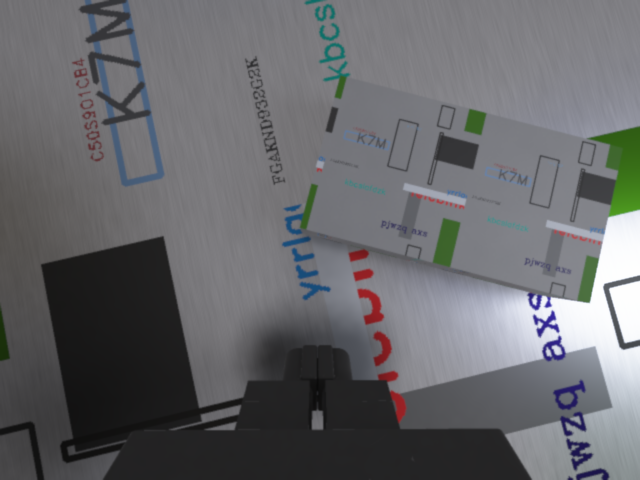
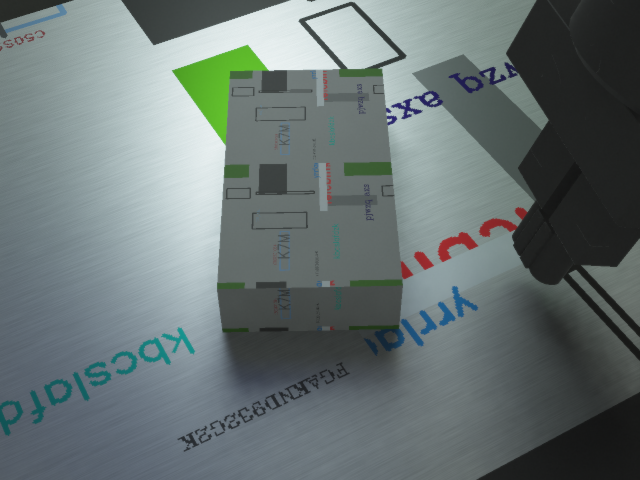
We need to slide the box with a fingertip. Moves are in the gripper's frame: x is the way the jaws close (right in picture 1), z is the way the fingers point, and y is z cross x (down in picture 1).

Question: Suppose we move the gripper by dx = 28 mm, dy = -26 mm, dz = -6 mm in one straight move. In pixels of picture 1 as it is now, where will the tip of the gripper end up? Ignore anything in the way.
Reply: [388, 316]

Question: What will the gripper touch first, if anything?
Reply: Nothing
